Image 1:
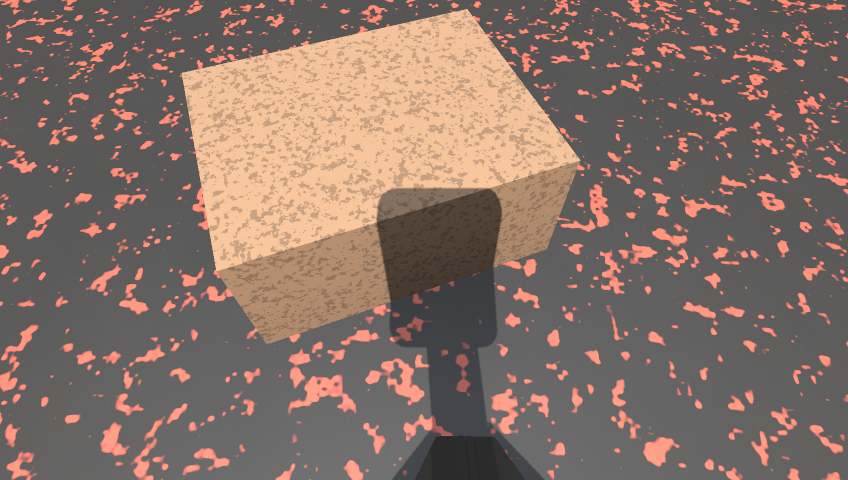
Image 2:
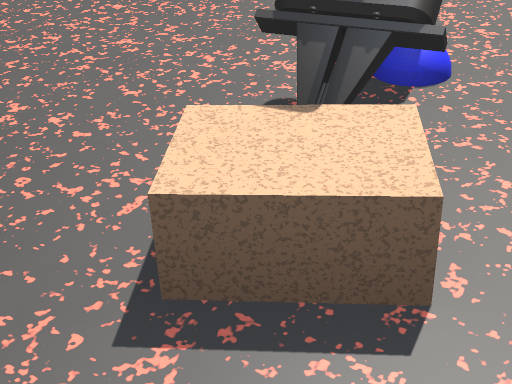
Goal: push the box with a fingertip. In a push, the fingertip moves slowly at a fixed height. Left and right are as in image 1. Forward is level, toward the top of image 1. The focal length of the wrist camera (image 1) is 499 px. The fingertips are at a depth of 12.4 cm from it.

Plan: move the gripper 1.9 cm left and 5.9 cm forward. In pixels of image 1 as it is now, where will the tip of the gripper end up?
[396, 245]

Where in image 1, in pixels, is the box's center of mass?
[373, 165]

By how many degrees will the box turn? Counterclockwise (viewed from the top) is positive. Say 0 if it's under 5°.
0
